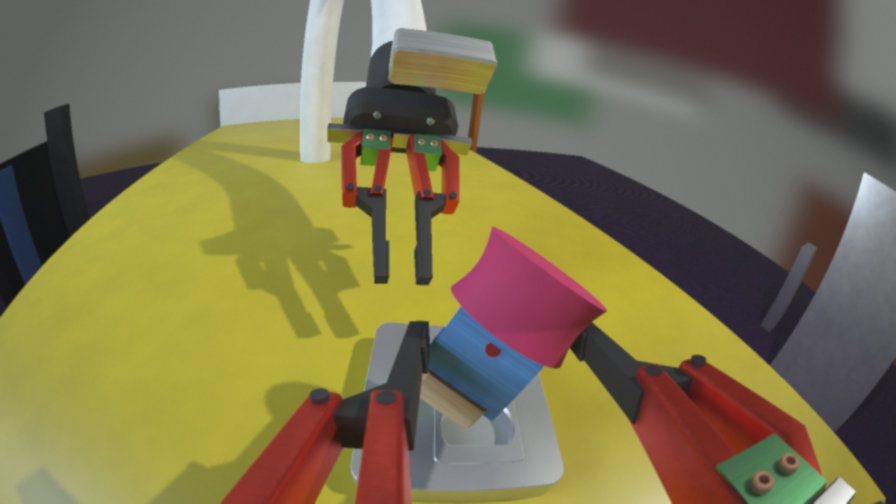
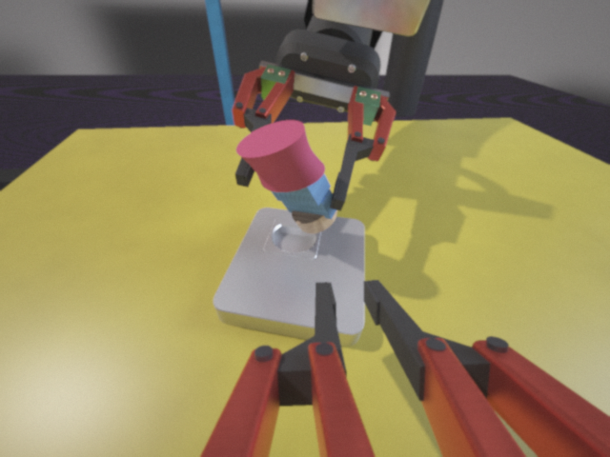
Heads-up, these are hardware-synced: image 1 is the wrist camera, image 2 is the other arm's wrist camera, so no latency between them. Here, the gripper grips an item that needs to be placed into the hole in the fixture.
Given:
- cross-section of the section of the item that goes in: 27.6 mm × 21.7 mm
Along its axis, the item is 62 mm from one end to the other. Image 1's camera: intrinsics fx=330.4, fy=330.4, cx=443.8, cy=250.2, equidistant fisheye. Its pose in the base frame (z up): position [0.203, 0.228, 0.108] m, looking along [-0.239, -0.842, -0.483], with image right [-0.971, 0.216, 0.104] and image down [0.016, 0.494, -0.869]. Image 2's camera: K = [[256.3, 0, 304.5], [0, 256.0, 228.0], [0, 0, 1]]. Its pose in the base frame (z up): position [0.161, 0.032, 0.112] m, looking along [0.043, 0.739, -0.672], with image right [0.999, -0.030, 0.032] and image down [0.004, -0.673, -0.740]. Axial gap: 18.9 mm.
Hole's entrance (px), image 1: (477, 424)
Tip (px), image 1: (445, 401)
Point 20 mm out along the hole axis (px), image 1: (486, 398)
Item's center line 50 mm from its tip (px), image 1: (529, 298)
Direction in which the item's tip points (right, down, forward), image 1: [-0.53, 0.81, 0.25]
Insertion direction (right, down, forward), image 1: [-0.10, 0.87, 0.48]
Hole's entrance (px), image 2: (294, 235)
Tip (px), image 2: (318, 217)
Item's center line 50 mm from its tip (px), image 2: (279, 157)
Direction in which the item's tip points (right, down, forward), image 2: [0.44, 0.60, 0.67]
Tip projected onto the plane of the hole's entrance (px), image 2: (316, 238)
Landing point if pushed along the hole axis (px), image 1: (440, 426)
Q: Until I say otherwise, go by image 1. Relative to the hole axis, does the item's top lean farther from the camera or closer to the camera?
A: Farther
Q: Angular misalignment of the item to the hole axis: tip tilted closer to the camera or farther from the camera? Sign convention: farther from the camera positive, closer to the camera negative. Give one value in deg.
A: -18
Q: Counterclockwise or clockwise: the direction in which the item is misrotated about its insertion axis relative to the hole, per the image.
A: clockwise
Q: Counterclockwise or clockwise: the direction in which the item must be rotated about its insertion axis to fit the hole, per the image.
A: counterclockwise
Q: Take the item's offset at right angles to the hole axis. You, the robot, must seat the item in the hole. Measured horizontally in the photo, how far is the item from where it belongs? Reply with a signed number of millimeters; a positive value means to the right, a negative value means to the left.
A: -14.7 mm
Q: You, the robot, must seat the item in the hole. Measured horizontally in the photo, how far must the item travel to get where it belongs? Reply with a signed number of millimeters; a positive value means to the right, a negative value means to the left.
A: +14.7 mm
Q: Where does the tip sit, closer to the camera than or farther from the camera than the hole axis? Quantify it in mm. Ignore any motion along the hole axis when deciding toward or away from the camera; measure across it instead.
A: Closer, 5.1 mm
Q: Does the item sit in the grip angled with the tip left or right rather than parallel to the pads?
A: Left
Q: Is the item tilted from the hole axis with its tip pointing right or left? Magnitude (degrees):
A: Left, 23°
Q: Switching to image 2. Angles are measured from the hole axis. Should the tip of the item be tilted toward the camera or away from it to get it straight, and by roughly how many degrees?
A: Toward the camera, 7°
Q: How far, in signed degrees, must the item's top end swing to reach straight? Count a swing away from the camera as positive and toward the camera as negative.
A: +7°
